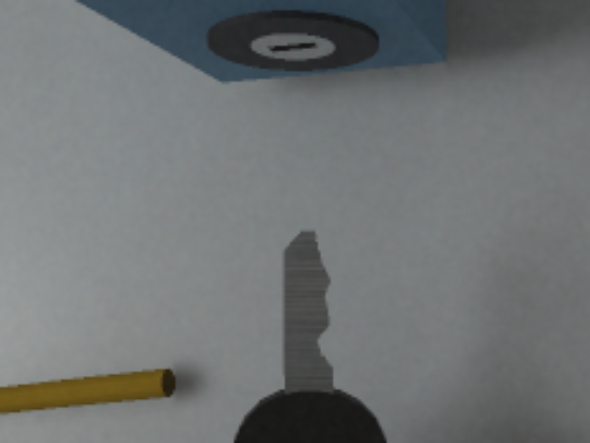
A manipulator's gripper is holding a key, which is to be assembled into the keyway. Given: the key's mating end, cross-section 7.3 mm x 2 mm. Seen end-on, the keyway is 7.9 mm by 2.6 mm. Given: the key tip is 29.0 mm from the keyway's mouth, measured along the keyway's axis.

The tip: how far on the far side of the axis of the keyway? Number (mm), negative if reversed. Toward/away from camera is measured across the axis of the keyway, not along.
-2
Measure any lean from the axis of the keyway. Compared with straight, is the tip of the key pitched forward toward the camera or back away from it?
The tip is pitched forward toward the camera.
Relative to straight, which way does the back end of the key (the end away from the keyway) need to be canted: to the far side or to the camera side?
Camera side
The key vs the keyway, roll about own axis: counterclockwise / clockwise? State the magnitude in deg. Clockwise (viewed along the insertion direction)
22° clockwise
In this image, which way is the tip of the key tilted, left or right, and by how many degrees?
Left, 2 degrees
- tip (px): (307, 231)
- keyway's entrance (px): (293, 46)
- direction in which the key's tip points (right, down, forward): [-0.01, -1.00, 0.04]
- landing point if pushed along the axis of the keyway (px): (310, 43)
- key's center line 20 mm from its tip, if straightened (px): (305, 372)
